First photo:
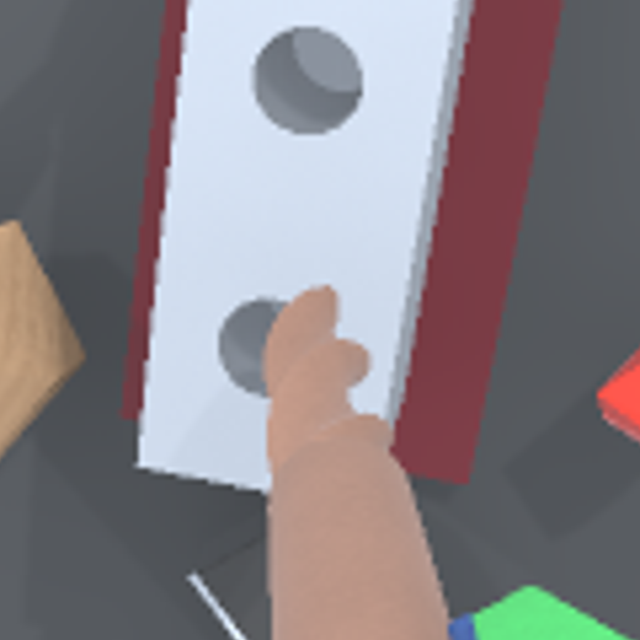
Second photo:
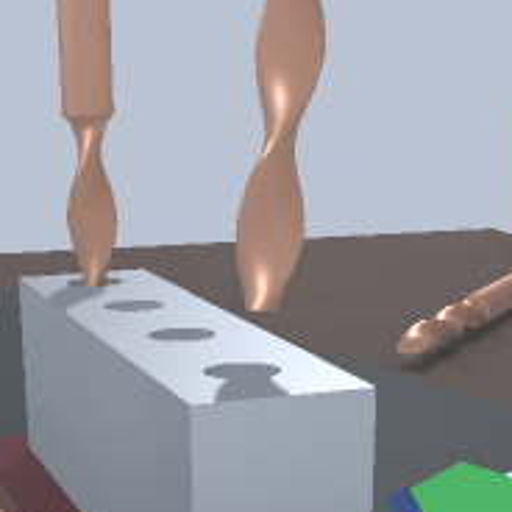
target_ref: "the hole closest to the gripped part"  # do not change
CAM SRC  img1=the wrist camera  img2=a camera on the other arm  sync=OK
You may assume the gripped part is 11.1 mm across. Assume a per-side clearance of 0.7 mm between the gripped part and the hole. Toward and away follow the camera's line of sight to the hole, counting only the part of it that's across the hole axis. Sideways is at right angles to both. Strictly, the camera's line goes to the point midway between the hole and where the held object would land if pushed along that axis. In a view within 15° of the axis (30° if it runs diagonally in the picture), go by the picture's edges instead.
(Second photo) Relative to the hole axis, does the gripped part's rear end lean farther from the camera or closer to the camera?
Farther
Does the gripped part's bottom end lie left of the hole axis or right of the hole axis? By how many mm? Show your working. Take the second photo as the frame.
Leading end at (260, 311), hole at (241, 370)
Gap along the axis ≈ 8.0 mm
Pushed straight in, it lands at (260, 360)
Its miss has a component of 18.8 px right
Scale that way ≈ 6.16 px/mm
Offset = 18.8 / 6.16 = 3.1 mm
=> Right, 3.1 mm
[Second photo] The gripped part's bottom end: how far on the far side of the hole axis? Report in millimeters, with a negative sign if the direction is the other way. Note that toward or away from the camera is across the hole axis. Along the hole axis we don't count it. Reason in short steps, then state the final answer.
The second photo: leading end at (260, 311), hole at (241, 370)
The first photo: leading end at (311, 330), hole at (269, 348)
Let g be the gap along the axis, d the offset away from the second photo's camera, and s the offset to the right in the second photo
s ≈ 3.1 mm
In the second photo it looks 9.5 mm out along the axis: 0.98 g + 0.22 d = 9.5
In the first photo it looks -4.1 mm out along the axis: 0.37 g - 0.93 d + 0.01 s = -4.1
Solving: g = 8.0 mm, d = 7.6 mm
=> 7.6
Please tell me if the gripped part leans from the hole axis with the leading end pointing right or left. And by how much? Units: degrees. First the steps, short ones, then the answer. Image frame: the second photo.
Leading end at (260, 311)
30 mm back along its center line: (282, 118)
If it were straight, that would be at (261, 116)
The difference has a component of 21.8 px right
At about 6.41 px/mm, that's 21.8 / 6.41 = 3.4 mm
Its rear end leans asin(3.4 / 30) = 7° that way, so its leading end points left
=> Left, 7°
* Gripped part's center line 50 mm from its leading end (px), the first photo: (332, 456)
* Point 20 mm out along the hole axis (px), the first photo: (236, 409)
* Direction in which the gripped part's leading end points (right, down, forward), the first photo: [-0.03, -0.42, 0.91]
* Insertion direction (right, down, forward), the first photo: [0.16, -0.52, 0.84]
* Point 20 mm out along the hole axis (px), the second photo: (241, 242)
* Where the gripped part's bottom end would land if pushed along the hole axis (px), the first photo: (321, 308)
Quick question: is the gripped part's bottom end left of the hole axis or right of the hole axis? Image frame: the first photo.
Right
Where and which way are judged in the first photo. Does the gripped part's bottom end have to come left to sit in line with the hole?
Yes
